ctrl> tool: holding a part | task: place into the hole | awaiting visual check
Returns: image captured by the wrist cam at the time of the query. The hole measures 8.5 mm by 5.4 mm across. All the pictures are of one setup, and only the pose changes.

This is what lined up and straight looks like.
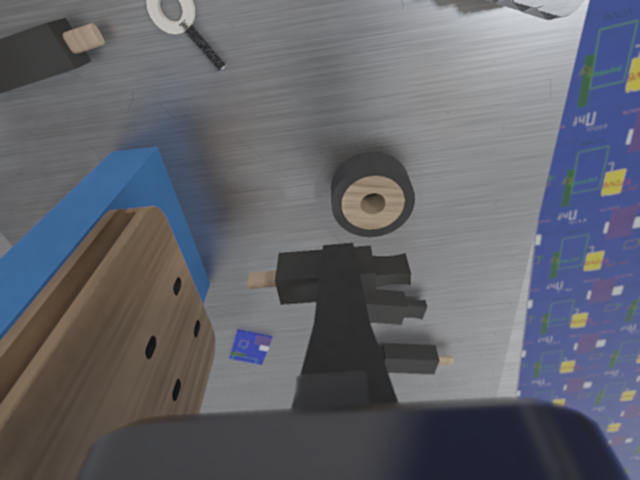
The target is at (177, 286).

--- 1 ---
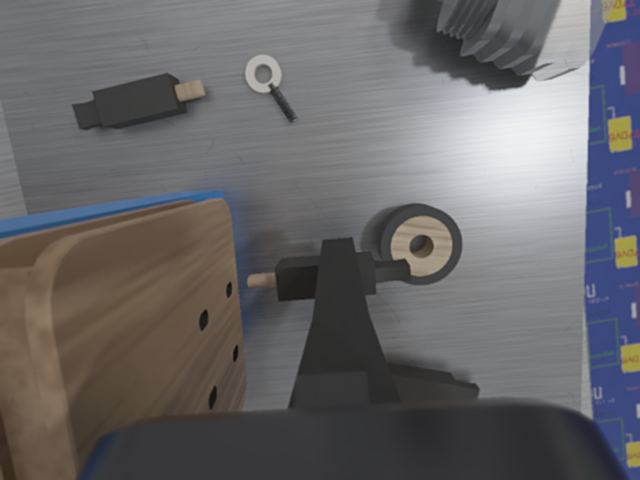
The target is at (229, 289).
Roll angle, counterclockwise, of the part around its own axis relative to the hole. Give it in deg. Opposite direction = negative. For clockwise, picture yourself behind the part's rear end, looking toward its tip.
0.4
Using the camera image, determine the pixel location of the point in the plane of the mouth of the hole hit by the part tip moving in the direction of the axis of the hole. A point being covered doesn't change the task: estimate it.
(233, 282)

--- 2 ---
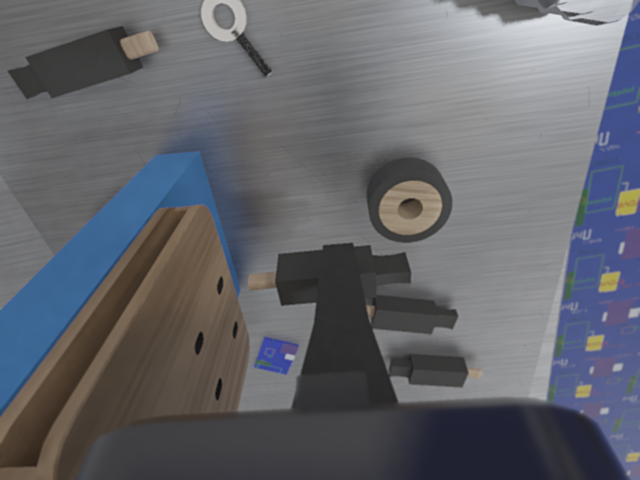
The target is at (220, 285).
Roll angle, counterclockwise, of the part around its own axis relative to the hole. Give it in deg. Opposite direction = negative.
2.9
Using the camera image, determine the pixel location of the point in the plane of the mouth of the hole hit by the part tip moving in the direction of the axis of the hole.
(218, 284)

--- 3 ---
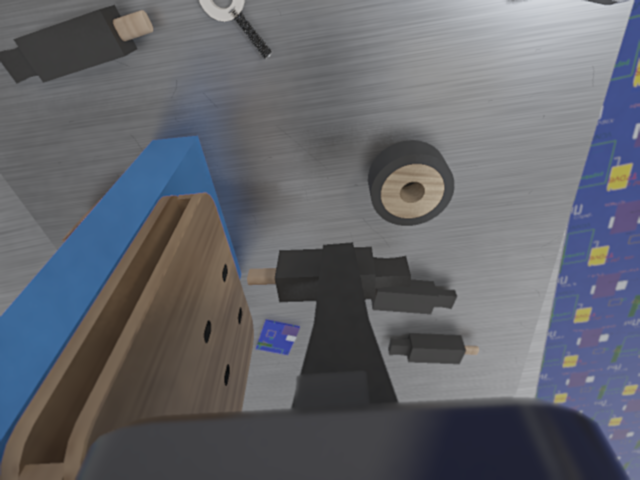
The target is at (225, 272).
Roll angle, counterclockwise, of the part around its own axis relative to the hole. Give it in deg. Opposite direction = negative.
-0.6
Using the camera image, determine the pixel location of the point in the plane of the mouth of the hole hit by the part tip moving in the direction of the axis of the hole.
(223, 278)

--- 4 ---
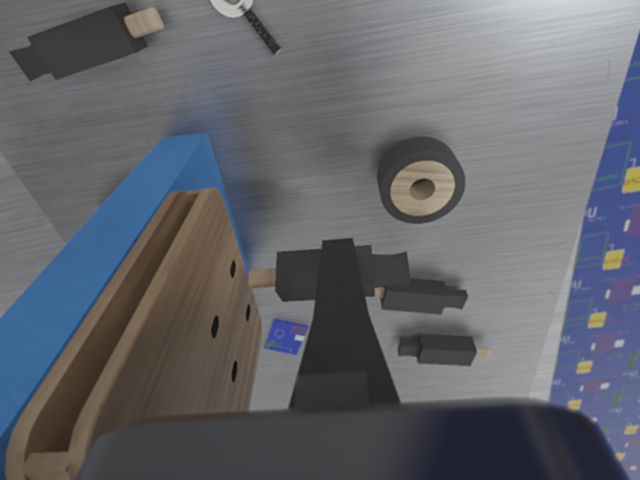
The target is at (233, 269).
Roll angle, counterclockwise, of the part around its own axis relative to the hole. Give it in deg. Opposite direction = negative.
24.2
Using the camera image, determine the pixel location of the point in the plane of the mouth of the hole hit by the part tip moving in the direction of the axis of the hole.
(233, 280)

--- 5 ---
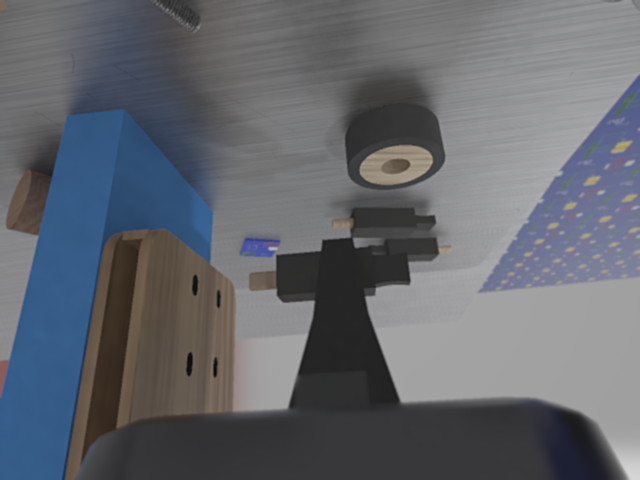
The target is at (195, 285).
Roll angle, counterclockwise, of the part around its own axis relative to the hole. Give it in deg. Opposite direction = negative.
-1.0
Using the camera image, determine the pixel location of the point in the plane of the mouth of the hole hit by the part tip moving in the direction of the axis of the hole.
(199, 285)

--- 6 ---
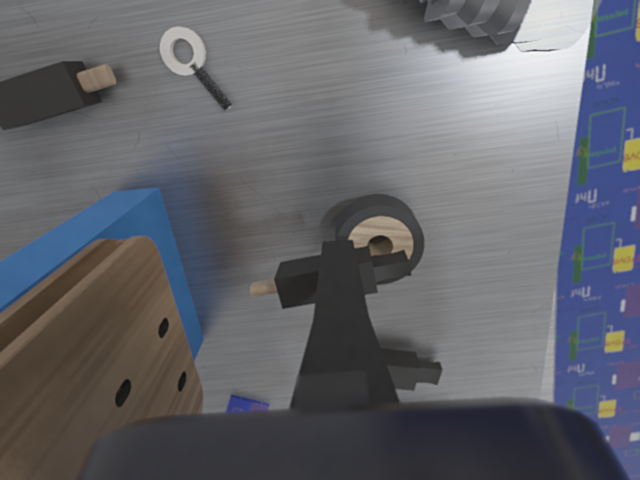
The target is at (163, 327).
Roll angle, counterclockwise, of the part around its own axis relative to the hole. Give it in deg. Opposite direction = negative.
-5.7
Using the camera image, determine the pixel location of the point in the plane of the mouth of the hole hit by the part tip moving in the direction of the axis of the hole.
(182, 295)

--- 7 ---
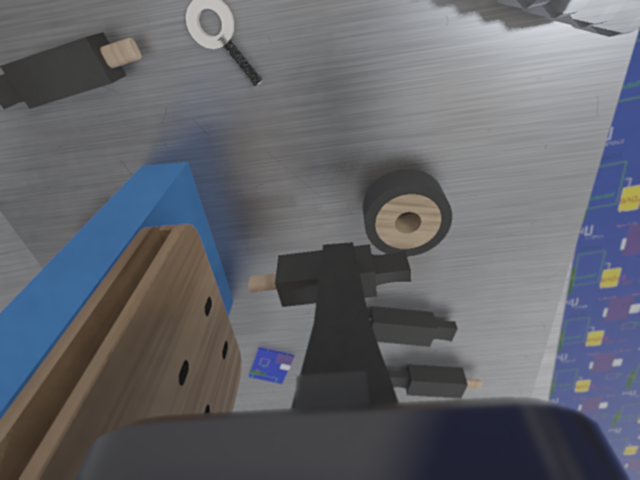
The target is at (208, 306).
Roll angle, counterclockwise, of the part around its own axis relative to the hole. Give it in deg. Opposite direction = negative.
1.8
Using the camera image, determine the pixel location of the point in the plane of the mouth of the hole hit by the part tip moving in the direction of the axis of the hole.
(212, 286)
